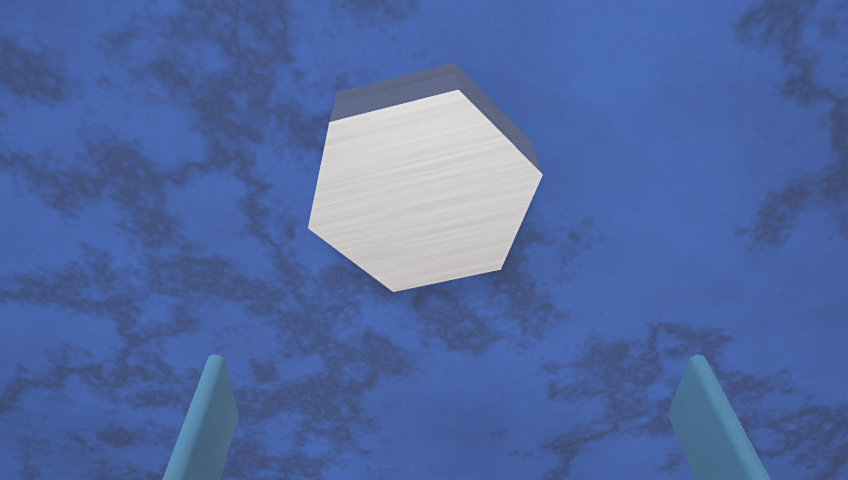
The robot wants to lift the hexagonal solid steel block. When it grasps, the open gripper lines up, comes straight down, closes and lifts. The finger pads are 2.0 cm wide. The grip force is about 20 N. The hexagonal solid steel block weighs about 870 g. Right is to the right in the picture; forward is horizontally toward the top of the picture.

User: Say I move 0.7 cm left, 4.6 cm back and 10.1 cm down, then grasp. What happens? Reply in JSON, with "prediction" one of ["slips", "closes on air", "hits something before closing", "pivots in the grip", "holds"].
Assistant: {"prediction": "slips"}

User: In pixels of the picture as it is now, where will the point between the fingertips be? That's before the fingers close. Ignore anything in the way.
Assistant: (420, 266)

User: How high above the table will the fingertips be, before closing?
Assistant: 1.4 cm

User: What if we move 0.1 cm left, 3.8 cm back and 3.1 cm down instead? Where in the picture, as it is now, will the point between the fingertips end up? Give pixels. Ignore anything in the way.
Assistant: (442, 392)

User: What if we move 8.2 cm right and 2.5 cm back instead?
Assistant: (794, 452)

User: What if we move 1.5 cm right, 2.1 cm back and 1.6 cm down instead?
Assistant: (508, 392)

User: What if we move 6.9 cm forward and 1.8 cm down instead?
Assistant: (462, 34)
